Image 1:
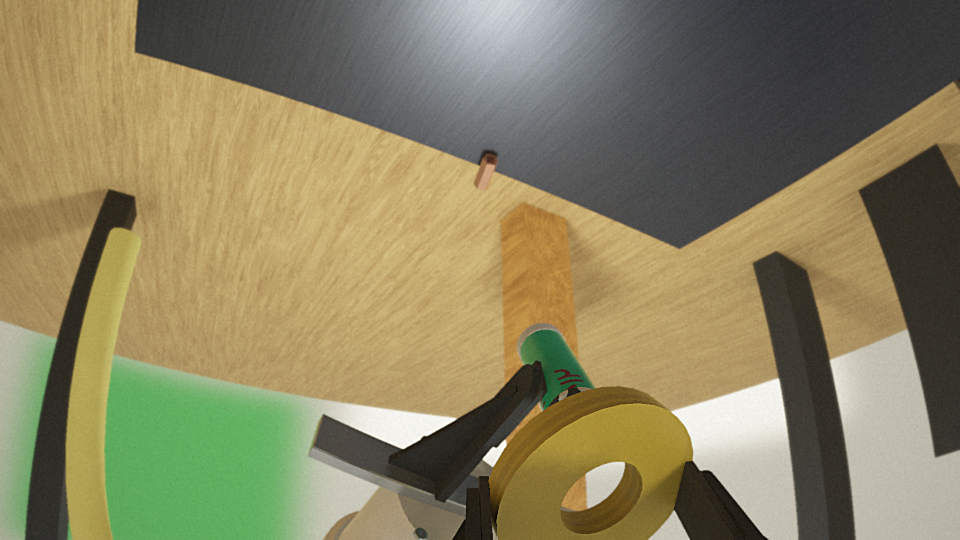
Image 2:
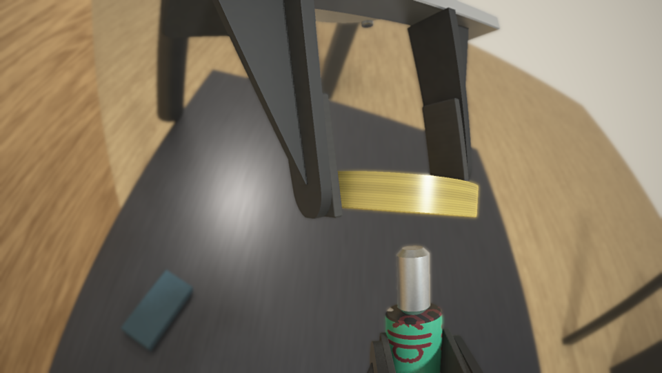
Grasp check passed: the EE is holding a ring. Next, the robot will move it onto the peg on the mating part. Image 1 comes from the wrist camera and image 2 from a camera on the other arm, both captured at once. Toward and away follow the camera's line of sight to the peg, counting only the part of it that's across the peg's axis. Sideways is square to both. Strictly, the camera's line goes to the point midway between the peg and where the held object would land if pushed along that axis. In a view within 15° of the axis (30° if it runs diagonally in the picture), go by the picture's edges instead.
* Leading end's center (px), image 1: (586, 478)
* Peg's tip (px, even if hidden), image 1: (596, 454)
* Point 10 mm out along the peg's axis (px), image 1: (608, 478)
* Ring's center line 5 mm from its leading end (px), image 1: (596, 490)
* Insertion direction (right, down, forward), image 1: [-0.08, -0.24, 0.97]
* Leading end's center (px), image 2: (392, 212)
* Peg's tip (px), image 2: (412, 247)
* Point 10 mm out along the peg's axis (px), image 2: (411, 213)
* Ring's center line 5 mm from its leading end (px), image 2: (393, 194)
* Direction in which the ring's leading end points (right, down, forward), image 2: [-0.08, 0.99, -0.06]
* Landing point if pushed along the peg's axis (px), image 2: (394, 250)
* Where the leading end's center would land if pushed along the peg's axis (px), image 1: (574, 451)
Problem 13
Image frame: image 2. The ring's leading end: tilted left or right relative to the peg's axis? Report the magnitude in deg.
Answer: Left, 7°
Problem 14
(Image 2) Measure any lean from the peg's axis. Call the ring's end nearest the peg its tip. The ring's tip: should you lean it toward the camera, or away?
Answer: away
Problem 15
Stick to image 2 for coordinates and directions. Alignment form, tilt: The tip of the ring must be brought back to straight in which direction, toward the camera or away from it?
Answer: The tip must be brought back 7° away from the camera.
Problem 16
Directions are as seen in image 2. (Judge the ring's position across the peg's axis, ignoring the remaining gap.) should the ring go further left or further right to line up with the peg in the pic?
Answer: further right
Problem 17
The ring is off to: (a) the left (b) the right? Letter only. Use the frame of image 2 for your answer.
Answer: a
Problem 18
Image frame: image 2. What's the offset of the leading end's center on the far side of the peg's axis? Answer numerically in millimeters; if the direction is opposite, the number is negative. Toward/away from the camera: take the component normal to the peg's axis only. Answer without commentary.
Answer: -2.7
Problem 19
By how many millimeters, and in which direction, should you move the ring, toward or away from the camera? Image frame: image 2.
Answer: 2.7 mm away from the camera
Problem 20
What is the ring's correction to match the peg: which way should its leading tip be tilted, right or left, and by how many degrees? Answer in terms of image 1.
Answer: Right, 9 degrees
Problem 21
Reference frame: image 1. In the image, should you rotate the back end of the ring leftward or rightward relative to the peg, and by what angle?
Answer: Leftward, 9°
